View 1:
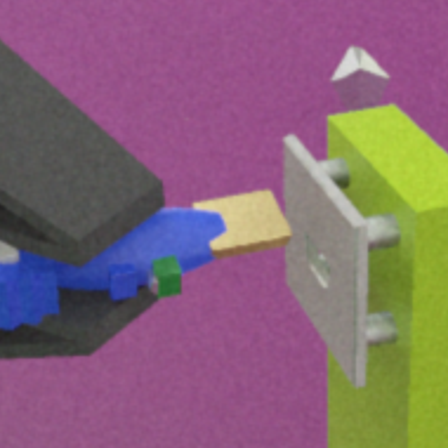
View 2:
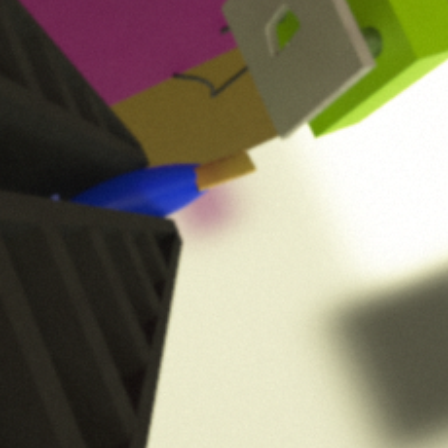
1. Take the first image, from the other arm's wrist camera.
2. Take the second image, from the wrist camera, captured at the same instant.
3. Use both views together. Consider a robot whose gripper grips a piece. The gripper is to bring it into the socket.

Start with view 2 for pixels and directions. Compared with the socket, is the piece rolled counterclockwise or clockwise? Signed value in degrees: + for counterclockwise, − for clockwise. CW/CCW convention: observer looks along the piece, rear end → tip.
-13

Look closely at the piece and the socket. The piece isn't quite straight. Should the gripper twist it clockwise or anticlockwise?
anticlockwise

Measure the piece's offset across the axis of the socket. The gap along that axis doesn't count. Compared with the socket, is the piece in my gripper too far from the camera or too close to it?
It's too far from the camera.

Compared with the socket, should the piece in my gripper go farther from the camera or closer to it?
It should go closer to the camera.
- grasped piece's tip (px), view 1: [279, 220]
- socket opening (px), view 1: [316, 262]
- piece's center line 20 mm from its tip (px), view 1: [141, 247]
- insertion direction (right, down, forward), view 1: [0.97, -0.16, 0.18]
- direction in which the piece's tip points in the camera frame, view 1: [0.97, -0.16, 0.18]
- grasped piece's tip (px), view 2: [242, 163]
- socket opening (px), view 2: [280, 29]
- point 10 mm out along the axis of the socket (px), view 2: [230, 41]
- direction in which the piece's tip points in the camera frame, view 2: [0.83, -0.33, 0.45]
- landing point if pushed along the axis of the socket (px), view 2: [289, 147]
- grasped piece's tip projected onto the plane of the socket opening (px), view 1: [349, 207]

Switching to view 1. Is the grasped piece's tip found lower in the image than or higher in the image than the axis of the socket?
higher

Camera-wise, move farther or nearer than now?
Farther
